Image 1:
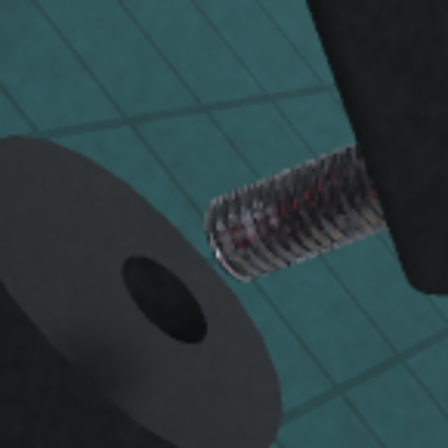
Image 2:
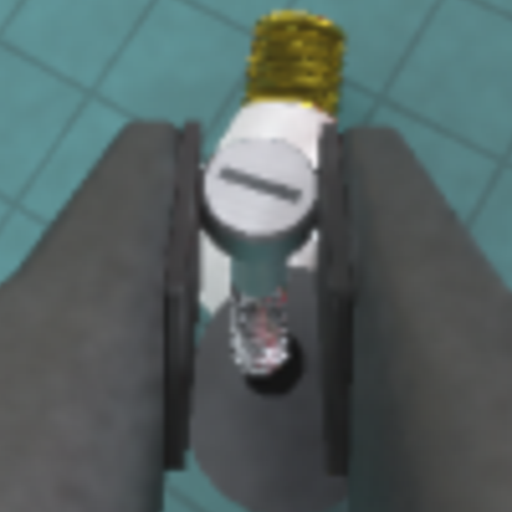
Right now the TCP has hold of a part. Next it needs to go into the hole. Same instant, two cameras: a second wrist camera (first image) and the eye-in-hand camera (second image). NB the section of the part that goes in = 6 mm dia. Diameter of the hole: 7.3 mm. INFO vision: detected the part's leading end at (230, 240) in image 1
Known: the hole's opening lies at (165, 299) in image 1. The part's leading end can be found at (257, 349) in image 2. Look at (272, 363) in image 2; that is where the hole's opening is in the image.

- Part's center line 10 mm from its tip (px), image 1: (361, 189)
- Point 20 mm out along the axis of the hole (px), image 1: (383, 107)
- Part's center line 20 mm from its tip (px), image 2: (259, 248)
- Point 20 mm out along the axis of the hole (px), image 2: (228, 314)
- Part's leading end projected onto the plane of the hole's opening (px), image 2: (270, 363)
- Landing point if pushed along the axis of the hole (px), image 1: (165, 297)
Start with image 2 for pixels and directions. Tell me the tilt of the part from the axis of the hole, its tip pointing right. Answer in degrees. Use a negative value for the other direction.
-13
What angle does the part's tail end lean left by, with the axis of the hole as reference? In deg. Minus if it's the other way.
-13
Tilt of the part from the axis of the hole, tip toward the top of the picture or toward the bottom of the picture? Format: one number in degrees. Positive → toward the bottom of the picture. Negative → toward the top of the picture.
+13
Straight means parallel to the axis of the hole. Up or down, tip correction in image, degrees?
Up 13°
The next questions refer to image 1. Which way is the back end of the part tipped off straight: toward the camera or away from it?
The back end is tipped toward the camera.
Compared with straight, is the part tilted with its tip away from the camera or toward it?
It's tilted with its tip away from the camera.
